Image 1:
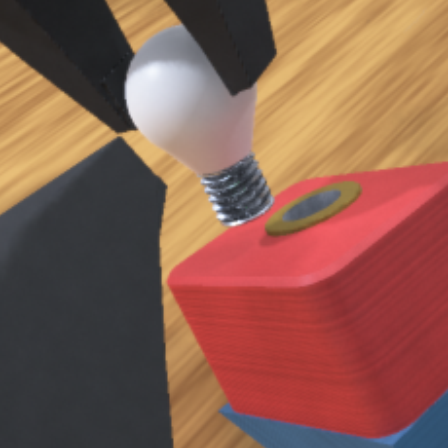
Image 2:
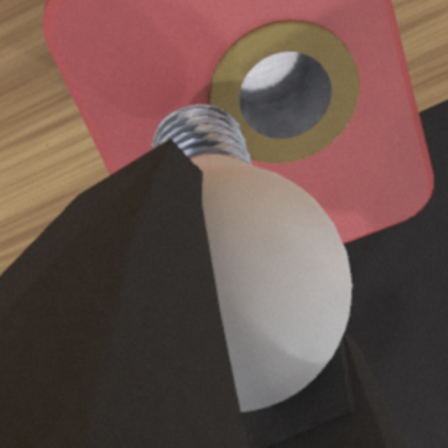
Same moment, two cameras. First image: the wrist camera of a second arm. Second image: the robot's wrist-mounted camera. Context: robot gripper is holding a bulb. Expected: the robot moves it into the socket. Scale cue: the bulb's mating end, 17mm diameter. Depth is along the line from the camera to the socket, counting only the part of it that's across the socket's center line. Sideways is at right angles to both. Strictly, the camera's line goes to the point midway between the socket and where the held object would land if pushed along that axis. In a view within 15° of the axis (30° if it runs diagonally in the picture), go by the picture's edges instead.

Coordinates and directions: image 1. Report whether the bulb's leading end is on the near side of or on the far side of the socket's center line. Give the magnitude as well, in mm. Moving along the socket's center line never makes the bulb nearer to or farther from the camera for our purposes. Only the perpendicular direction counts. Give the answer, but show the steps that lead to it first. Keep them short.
Image 1: leading end at (247, 212), socket at (311, 205)
Image 2: leading end at (196, 140), socket at (285, 96)
Let g be the gap along the axis, d the offset away from image 1's camera, and s the offset to the right in image 1
s ≈ -17.0 mm
In image 1 it looks 5.8 mm out along the axis: 0.96 g + 0.27 d + 0.01 s = 5.8
In image 2 it looks -1.1 mm out along the axis: 0.46 g - 0.64 d + 0.62 s = -1.1
Solving: g = 8.6 mm, d = -8.6 mm
Answer: Near side, 8.6 mm

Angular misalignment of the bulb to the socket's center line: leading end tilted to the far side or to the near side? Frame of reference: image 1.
Far side

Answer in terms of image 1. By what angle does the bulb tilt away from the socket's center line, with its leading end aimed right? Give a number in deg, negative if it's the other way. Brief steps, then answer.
Leading end at (247, 212)
50 mm back along its center line: (172, 48)
If it were straight, that would be at (167, 47)
The difference has a component of 4.9 px right
At about 3.82 px/mm, that's 4.9 / 3.82 = 1.3 mm
Its tail end leans asin(1.3 / 50) = 1° that way, so its leading end points left
Answer: -1
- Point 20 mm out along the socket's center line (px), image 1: (282, 143)
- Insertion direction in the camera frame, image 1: [0.42, 0.87, 0.25]
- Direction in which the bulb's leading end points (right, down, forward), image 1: [0.39, 0.85, 0.36]
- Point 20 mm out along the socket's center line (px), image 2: (312, 143)
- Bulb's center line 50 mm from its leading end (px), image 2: (244, 350)
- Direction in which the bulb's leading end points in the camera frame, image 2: [-0.15, -0.54, 0.83]
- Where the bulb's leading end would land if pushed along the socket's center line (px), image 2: (191, 120)
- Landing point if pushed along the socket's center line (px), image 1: (260, 238)

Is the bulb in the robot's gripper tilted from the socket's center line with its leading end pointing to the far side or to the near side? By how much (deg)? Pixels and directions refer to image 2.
Near side, 6°

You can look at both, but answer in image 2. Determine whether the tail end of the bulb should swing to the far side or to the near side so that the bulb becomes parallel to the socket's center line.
Near side

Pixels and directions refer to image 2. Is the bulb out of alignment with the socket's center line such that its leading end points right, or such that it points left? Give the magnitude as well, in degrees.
Right, 3°

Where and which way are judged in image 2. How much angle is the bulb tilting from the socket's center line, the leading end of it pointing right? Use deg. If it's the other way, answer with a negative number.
3
